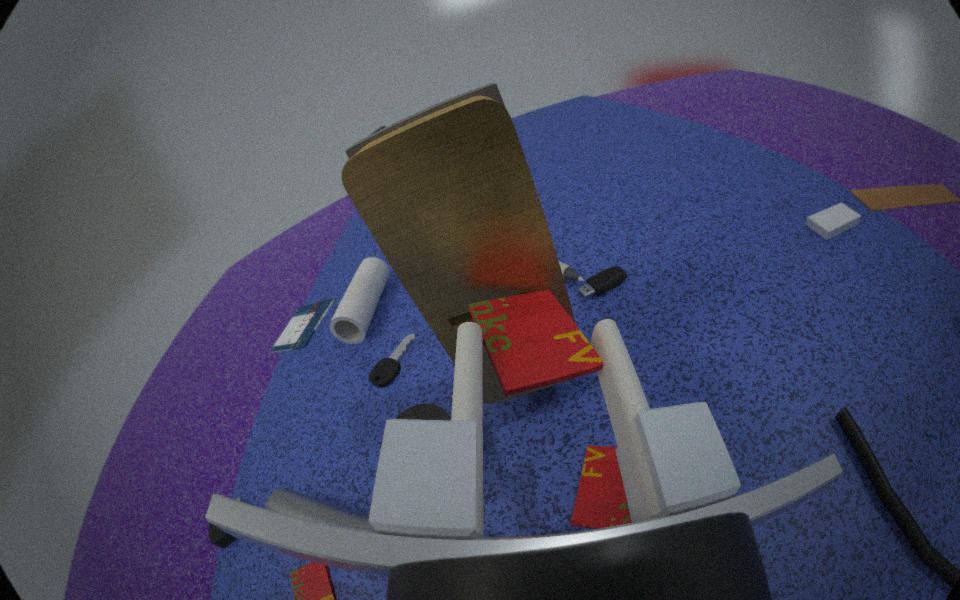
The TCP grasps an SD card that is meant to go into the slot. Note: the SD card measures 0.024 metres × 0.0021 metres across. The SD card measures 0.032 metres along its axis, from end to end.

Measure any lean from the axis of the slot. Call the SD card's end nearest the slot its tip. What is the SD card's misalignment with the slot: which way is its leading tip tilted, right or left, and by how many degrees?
Left, 11 degrees
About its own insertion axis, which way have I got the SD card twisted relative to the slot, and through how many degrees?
Clockwise, through 20 degrees.
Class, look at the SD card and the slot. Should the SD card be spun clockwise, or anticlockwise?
anticlockwise
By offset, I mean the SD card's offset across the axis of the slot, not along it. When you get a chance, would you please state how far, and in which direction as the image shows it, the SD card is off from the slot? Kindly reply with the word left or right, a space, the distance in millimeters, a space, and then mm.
right 6.8 mm
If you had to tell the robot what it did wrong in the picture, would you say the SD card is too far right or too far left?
I'd say it's too far right.
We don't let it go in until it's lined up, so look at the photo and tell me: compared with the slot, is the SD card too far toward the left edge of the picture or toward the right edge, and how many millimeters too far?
Toward the right edge, 6.8 mm
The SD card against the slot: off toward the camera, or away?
toward the camera
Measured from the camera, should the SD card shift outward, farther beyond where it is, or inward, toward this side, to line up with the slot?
Outward
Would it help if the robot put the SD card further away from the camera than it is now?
Yes
